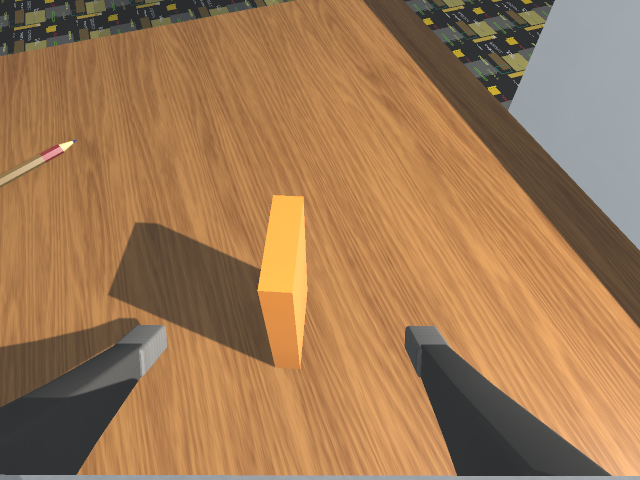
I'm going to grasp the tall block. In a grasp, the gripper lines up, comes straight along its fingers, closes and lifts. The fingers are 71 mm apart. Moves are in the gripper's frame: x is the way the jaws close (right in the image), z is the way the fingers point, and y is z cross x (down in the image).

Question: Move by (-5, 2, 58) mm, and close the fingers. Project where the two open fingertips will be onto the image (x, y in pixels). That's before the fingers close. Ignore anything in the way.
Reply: (200, 287) and (366, 287)

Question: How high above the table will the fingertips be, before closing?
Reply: 79 mm

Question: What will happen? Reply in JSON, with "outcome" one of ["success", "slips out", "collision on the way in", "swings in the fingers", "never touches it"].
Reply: {"outcome": "success"}
